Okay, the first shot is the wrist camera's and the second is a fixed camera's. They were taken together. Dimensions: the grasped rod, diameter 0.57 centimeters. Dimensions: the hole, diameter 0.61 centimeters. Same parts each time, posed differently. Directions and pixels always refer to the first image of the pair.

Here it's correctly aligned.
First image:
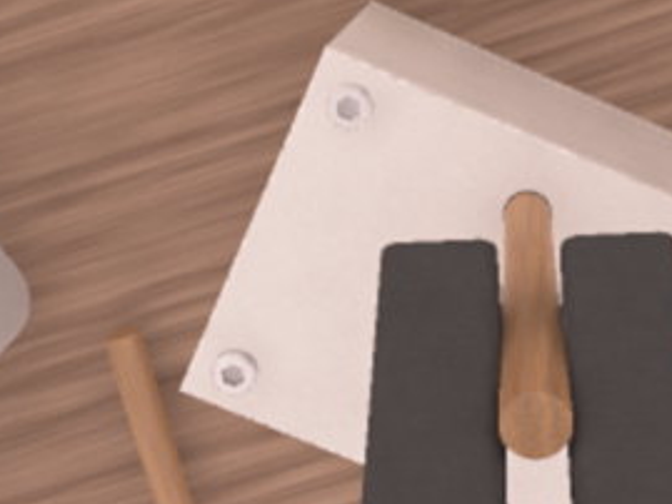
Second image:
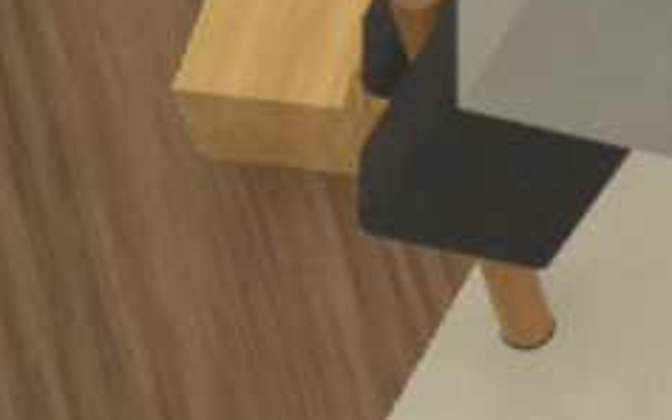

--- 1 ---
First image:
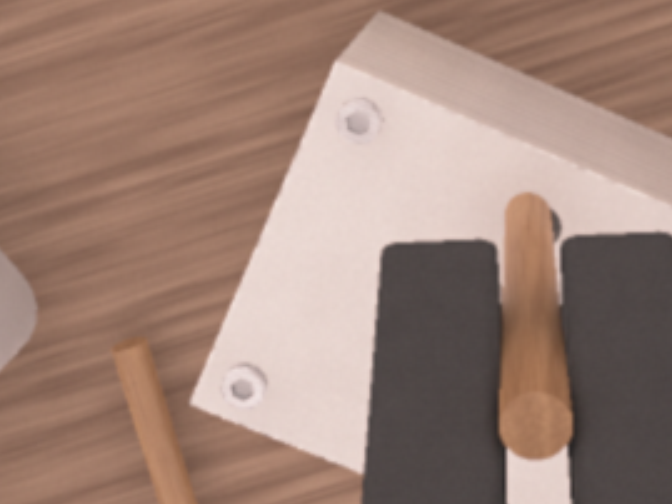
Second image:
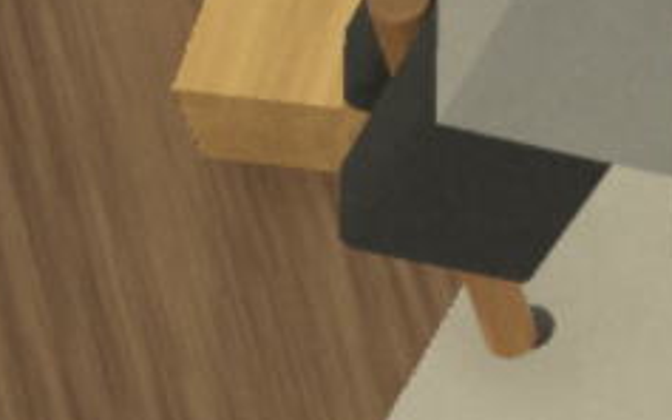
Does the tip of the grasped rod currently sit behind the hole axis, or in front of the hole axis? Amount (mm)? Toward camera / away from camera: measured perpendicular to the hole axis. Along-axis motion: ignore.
In front, 2 mm
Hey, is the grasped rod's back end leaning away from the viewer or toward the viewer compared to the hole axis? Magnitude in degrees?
0°
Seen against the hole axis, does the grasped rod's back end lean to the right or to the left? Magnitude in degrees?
0°
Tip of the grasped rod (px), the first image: (527, 214)
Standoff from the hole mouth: 0 mm

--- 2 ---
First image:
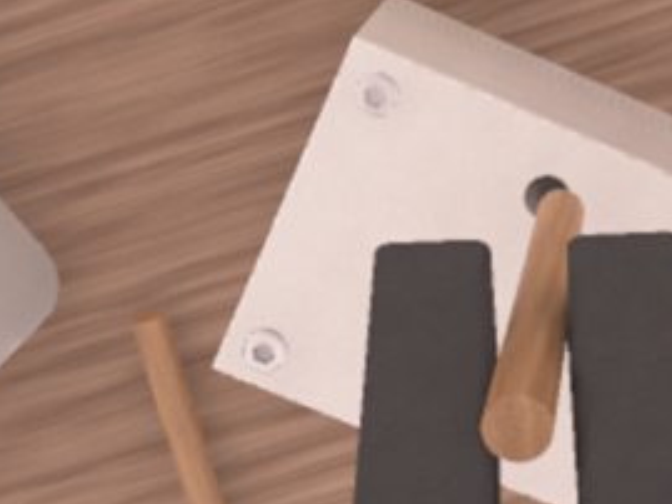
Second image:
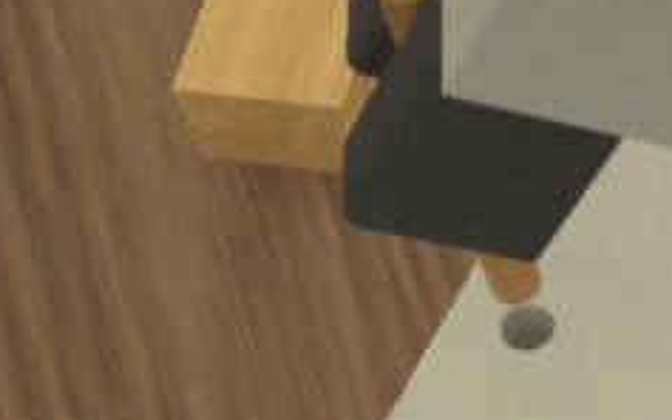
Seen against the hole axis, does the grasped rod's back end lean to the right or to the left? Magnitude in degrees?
Left, 5°
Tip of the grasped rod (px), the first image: (561, 211)
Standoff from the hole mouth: 7 mm

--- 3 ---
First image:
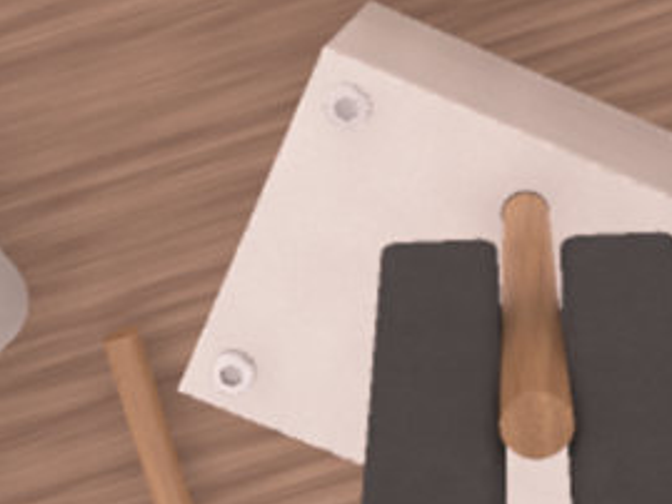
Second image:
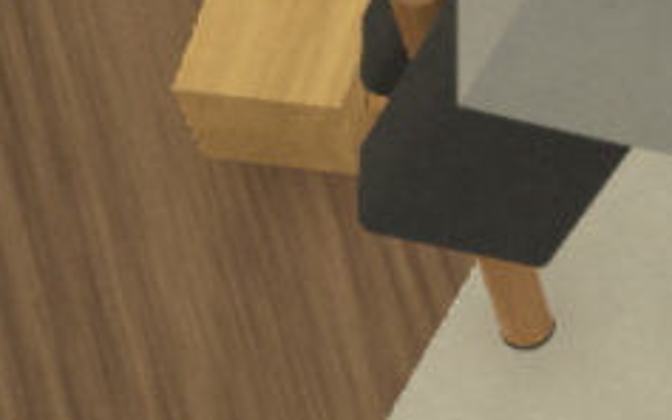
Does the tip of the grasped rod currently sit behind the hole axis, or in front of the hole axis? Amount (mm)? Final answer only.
0 mm
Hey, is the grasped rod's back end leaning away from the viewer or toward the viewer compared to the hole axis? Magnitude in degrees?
0°
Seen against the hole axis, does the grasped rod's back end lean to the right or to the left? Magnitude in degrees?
0°
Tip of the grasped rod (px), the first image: (526, 215)
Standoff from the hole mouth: 1 mm

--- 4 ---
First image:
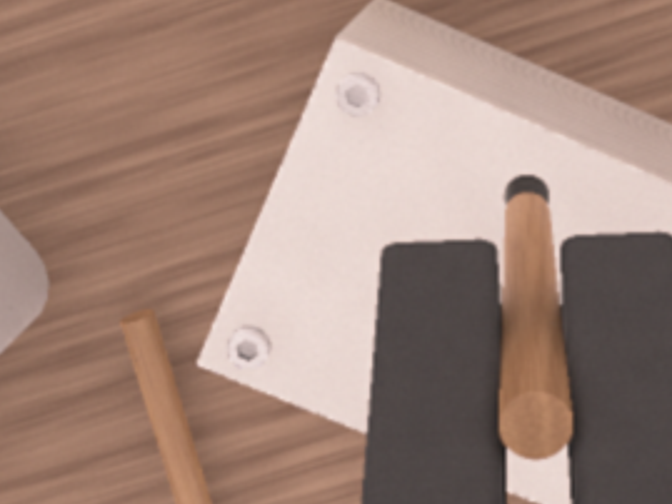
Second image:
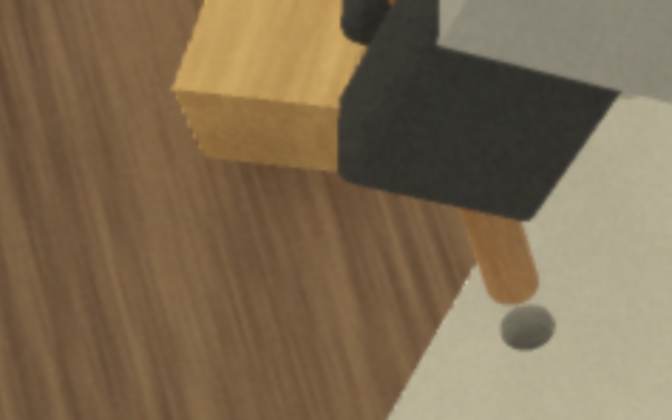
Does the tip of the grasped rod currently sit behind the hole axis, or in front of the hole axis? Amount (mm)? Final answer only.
0 mm
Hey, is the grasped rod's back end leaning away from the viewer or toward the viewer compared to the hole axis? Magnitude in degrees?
0°
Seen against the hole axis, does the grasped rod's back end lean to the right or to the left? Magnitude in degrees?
0°
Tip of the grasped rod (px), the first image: (527, 215)
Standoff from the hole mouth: 9 mm

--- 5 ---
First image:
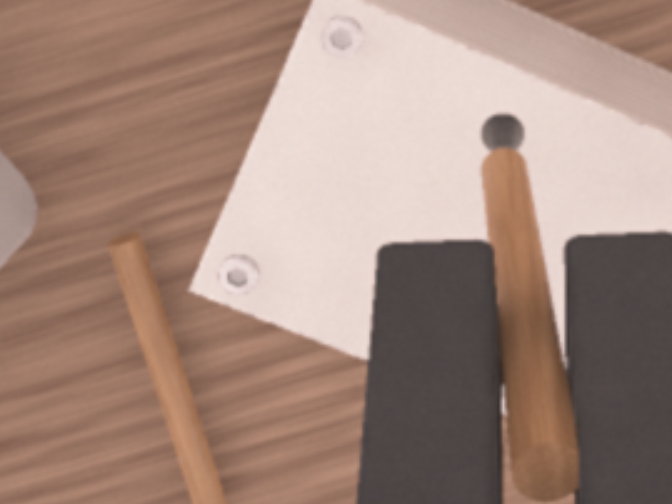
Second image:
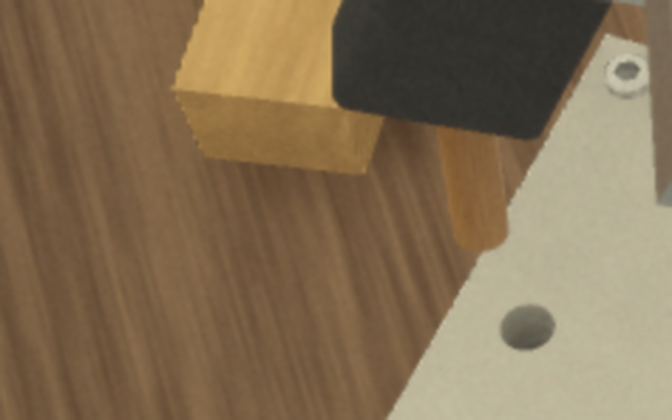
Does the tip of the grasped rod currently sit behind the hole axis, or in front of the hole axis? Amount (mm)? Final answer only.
In front, 1 mm
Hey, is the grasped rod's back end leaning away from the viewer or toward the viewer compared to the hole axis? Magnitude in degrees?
Away, 6°
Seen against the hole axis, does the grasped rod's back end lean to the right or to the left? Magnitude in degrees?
Right, 2°
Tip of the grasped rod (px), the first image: (504, 169)
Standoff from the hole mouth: 20 mm
